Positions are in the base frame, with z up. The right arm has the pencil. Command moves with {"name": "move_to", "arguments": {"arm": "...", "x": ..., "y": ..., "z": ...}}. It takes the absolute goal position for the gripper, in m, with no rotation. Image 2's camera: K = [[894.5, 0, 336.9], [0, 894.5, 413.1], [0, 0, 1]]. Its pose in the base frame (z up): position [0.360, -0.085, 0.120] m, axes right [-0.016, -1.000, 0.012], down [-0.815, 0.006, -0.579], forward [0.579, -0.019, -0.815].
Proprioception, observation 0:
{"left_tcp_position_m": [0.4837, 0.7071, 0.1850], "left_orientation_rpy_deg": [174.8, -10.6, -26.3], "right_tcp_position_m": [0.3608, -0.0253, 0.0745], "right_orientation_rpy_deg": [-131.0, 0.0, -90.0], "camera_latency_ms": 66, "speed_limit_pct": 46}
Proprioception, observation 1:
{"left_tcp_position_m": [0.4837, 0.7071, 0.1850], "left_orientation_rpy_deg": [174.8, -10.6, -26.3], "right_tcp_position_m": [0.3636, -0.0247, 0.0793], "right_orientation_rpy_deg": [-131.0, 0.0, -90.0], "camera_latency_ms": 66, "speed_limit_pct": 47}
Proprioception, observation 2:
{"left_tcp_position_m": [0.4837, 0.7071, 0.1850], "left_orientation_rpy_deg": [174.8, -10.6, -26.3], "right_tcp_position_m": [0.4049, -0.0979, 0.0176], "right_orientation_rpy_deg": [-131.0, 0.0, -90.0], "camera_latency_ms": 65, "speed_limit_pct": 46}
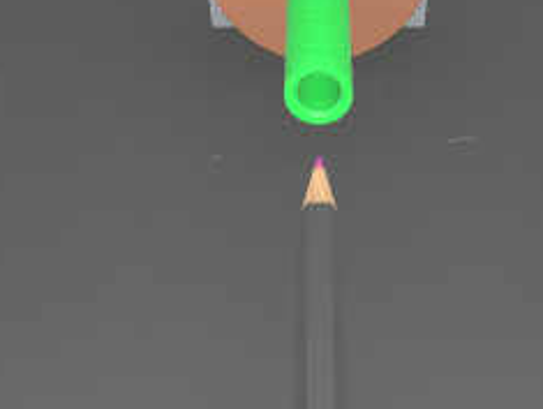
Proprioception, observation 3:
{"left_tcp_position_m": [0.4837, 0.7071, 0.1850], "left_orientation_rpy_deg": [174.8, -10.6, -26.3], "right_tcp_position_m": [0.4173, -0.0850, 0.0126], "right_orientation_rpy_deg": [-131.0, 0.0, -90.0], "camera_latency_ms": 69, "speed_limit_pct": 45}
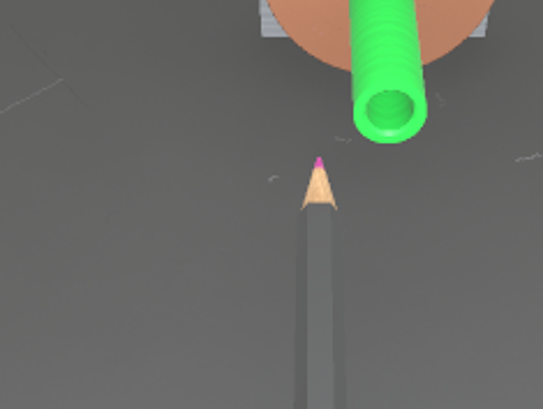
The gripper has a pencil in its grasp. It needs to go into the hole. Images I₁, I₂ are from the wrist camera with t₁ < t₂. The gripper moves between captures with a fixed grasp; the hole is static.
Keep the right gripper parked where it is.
{"name": "move_to", "arguments": {"arm": "right", "x": 0.4173, "y": -0.0850, "z": 0.0126}}
